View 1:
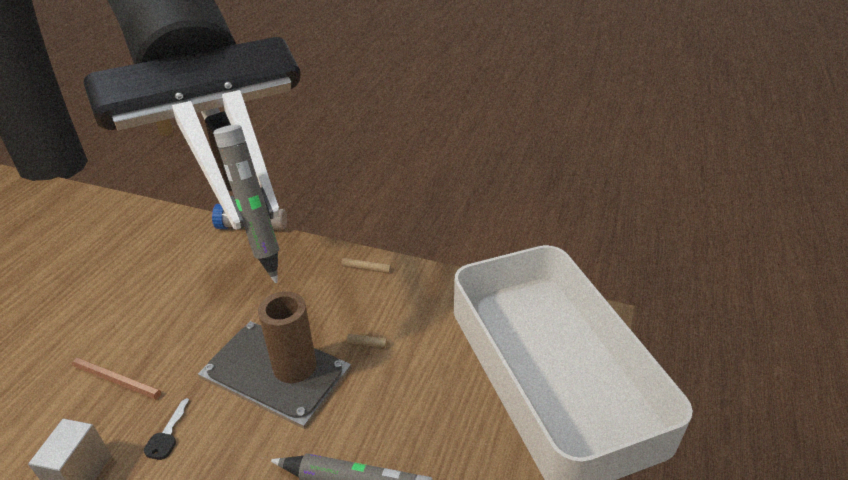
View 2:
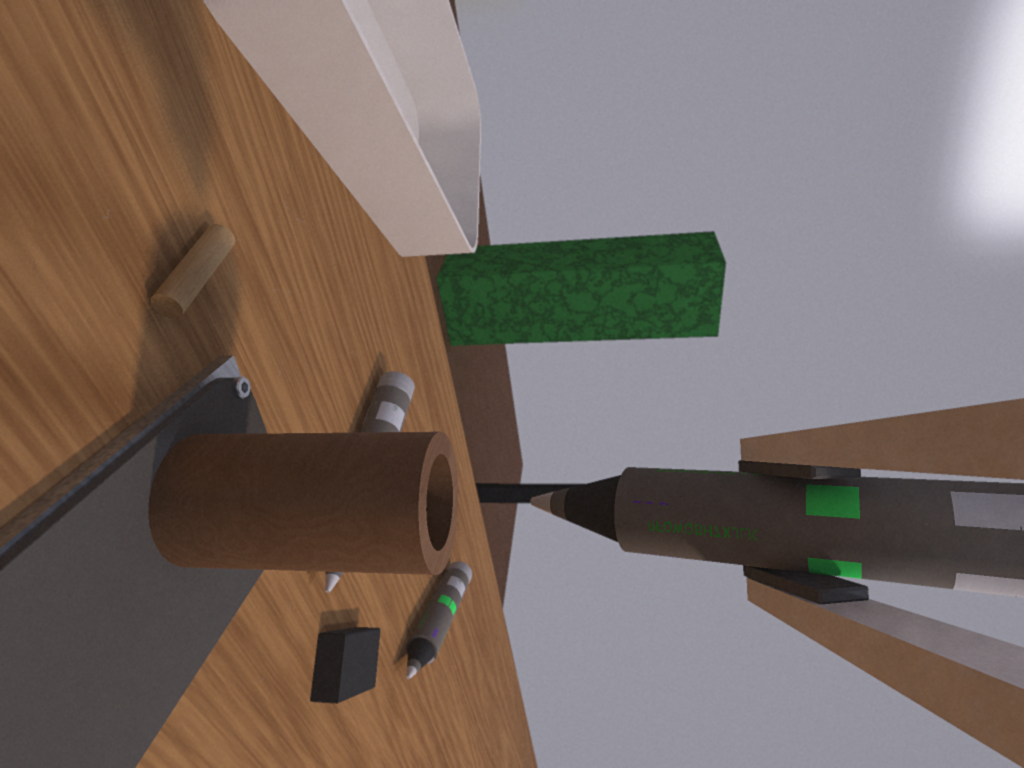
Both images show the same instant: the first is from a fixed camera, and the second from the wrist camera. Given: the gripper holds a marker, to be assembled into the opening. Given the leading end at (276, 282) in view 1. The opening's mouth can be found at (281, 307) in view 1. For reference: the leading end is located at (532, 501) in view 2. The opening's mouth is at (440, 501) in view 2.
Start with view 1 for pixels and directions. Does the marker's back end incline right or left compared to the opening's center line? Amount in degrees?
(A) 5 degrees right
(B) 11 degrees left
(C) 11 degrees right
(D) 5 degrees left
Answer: D

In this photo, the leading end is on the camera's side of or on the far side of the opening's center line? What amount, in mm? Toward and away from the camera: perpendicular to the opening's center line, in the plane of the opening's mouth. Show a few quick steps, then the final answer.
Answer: View 1: leading end at (276, 282), opening at (281, 307)
View 2: leading end at (532, 501), opening at (440, 501)
Let g be the gap along the axis, d the offset away from view 1's camera, and s the offset to the right in view 1
s ≈ 0.1 mm
In view 1 it looks 17.7 mm out along the axis: 0.72 g + 0.7 d = 17.7
In view 2 it looks 20.6 mm out along the axis: 0.96 g - 0.28 d + 0.02 s = 20.6
Solving: g = 22.2 mm, d = 2.5 mm
Answer: Far side, 2.5 mm

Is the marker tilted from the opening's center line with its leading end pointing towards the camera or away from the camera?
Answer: Towards

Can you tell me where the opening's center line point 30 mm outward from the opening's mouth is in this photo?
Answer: (274, 276)

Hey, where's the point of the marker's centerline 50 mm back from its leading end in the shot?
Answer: (254, 214)

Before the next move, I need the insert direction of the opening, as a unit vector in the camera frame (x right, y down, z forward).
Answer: [0.01, 0.77, 0.64]

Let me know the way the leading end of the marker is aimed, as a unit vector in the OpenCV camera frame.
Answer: [0.19, 0.91, 0.37]

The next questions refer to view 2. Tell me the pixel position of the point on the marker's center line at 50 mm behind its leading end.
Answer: (772, 520)

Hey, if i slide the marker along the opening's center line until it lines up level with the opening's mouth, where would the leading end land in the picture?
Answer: (437, 500)

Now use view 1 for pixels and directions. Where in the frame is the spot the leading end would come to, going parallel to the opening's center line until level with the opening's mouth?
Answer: (281, 305)
